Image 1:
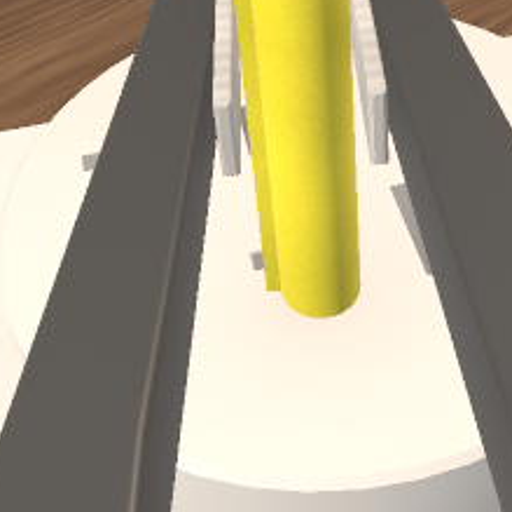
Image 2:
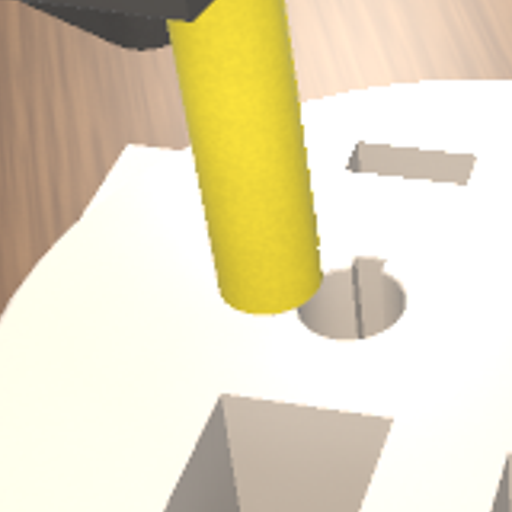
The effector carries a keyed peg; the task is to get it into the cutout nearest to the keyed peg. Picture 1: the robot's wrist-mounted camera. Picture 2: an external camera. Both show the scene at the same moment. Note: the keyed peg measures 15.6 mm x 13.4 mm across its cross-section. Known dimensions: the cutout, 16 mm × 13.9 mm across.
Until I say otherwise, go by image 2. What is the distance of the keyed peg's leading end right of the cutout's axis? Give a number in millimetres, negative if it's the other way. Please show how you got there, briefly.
Tip at (271, 283), cutout at (351, 302)
Gap along the axis ≈ 2.0 mm
Pushed straight in, it lands at (272, 295)
Its miss has a component of 77.2 px left
Scale that way ≈ 7.8 px/mm
Offset = 77.2 / 7.8 = 9.9 mm
Answer: -9.9
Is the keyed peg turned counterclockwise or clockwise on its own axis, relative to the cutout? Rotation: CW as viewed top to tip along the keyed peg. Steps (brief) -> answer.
Across its tip, its midline runs from (233, 270) to (310, 297)
Matched to the cutout, that would run from (226, 278) to (316, 288)
So it's rolled about 17° clockwise
Answer: clockwise
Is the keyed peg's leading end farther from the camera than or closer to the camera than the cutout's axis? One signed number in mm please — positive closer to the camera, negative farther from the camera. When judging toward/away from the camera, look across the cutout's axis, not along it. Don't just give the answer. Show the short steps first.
Image 2: tip at (271, 283), cutout at (351, 302)
Image 1: tip at (320, 286), cutout at (303, 250)
Let g be the gap along the axis, d the offset away from image 2's camera, and s the offset to the right in image 2
s ≈ -9.9 mm
In image 2 it looks 3.4 mm out along the axis: 0.75 g + 0.66 d + 0.02 s = 3.4
In image 1 it looks -6.0 mm out along the axis: 0.68 g - 0.37 d + 0.63 s = -6.0
Solving: g = 2.0 mm, d = 3.1 mm
Answer: -3.1
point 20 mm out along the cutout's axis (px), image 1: (295, 165)
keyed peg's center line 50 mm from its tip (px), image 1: (303, 50)
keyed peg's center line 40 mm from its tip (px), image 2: (226, 20)
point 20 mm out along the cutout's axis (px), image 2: (339, 179)
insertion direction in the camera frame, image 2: [0.02, 0.78, 0.62]
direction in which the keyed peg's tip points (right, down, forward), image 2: [0.05, 0.79, 0.62]
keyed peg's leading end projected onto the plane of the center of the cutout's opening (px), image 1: (321, 295)
